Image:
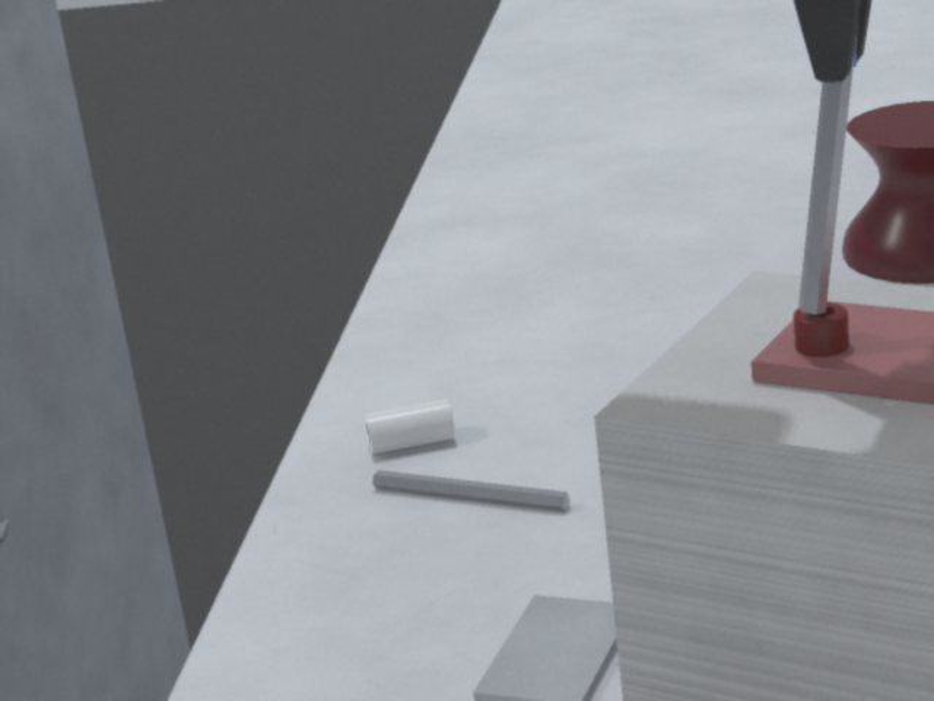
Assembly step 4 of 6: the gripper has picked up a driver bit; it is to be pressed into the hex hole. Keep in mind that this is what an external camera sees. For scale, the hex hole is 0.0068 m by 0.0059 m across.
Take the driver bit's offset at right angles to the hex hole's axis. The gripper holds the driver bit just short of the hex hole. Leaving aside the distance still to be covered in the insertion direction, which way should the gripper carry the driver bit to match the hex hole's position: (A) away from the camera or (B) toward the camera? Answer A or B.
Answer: A
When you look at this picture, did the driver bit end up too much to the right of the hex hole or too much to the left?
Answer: left
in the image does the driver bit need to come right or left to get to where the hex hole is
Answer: right
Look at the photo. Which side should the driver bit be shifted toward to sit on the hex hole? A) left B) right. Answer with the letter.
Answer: B
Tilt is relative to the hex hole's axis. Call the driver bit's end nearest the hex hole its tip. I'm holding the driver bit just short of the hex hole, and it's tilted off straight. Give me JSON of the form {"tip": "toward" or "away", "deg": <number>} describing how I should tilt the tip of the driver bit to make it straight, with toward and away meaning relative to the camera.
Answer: {"tip": "away", "deg": 2}
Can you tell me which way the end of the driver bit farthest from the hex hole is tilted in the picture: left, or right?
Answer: Right
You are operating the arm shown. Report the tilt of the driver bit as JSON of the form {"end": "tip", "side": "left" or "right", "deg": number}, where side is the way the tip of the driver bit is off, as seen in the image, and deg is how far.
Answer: {"end": "tip", "side": "left", "deg": 8}
